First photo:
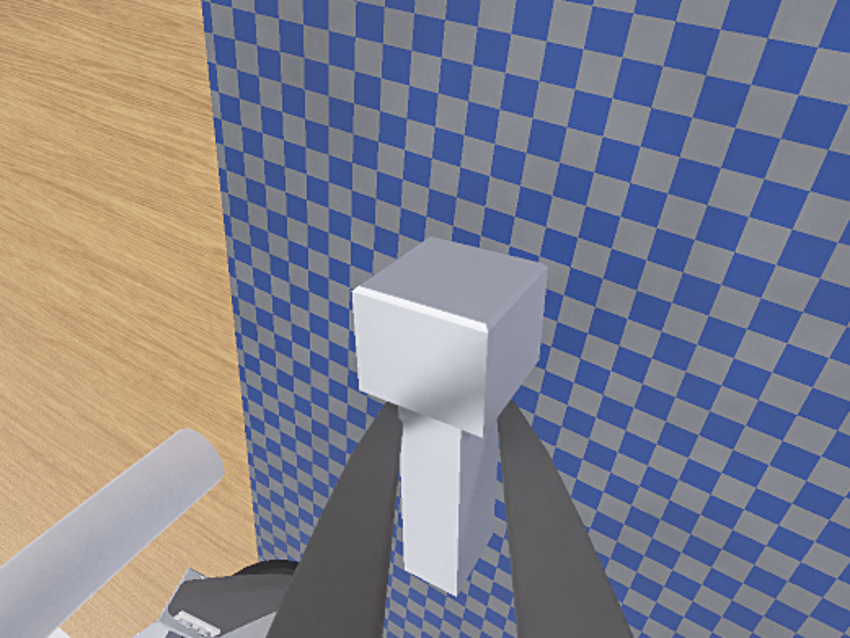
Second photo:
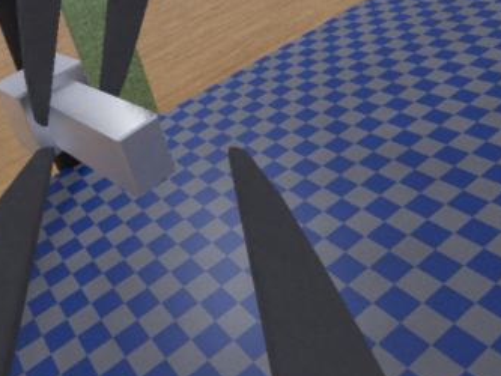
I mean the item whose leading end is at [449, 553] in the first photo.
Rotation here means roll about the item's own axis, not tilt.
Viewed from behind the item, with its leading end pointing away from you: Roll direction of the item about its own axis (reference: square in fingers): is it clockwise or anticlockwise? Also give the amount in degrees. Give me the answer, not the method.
28.9 degrees clockwise
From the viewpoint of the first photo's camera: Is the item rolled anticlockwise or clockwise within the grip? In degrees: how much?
28.9 degrees clockwise
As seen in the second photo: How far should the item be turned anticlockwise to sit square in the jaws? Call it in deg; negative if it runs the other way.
-28.9
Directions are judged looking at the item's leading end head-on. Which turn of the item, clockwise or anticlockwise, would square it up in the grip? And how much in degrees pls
28.9 degrees clockwise
